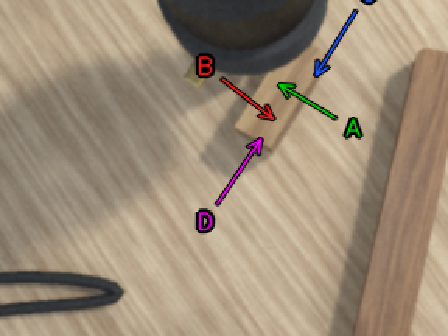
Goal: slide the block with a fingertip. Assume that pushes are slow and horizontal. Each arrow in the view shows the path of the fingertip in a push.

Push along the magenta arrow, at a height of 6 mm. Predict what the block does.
It slides along with almost no turn.
